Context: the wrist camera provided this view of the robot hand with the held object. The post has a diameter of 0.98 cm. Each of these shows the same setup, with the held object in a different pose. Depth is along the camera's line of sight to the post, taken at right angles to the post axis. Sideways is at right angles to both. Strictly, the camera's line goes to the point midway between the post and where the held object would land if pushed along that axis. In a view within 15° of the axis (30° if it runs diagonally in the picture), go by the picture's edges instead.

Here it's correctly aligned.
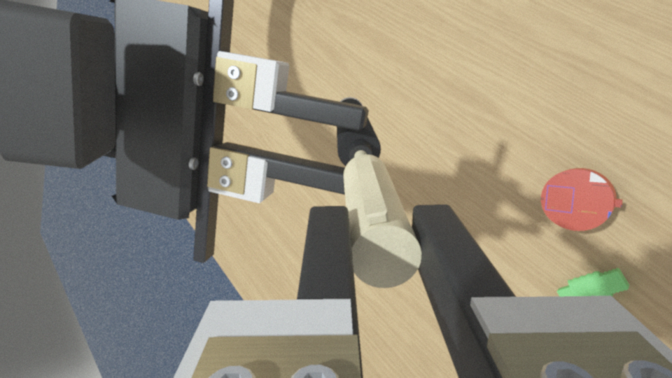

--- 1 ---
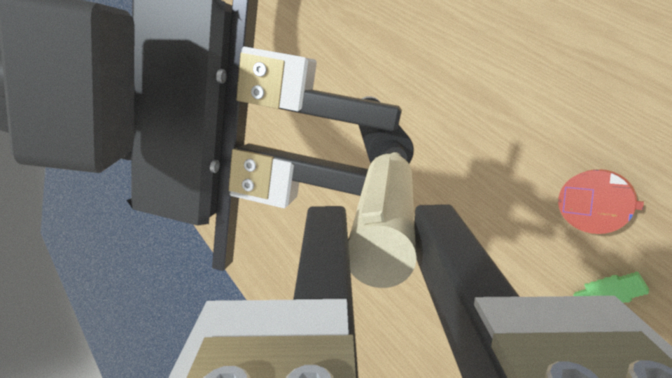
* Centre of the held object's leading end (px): (389, 174)
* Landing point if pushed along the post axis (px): (386, 167)
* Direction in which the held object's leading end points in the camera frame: [0.17, -0.35, 0.92]
